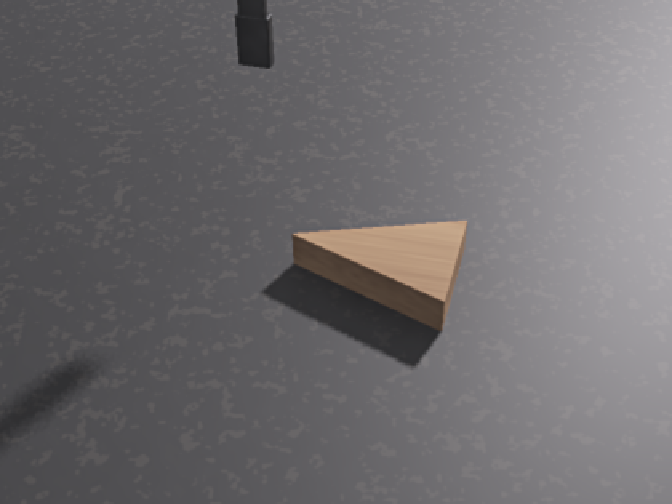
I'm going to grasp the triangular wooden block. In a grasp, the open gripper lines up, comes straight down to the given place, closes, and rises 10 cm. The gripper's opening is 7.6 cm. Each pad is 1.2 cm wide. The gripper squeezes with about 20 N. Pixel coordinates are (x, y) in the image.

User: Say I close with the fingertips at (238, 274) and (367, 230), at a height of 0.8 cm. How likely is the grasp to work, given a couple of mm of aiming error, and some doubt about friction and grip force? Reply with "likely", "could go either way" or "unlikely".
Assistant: could go either way
